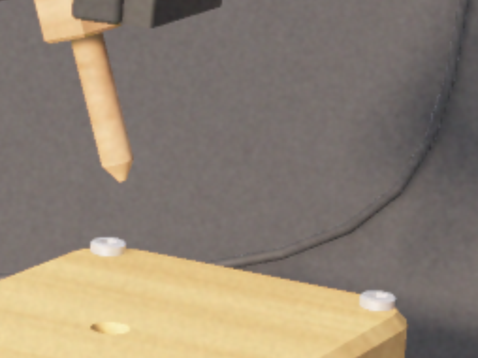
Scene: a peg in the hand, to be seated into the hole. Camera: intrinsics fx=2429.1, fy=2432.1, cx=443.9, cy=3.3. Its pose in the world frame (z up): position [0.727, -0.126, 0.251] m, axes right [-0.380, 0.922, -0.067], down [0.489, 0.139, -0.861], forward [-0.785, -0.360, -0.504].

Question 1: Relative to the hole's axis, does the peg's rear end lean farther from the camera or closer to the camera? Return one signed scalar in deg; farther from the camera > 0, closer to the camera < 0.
3
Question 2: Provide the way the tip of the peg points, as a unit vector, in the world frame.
[0.28, 0.29, -0.91]
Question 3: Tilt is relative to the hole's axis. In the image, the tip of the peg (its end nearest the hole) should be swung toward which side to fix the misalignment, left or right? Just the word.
left
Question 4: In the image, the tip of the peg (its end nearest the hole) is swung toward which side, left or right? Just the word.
right
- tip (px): (122, 180)
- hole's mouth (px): (110, 328)
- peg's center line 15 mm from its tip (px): (95, 70)
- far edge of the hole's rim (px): (110, 322)
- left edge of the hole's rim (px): (90, 327)
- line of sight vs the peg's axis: 80°
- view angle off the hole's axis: 73°
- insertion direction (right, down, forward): [-0.09, 0.98, 0.15]
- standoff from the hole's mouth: 20.2 mm
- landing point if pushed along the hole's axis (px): (112, 328)
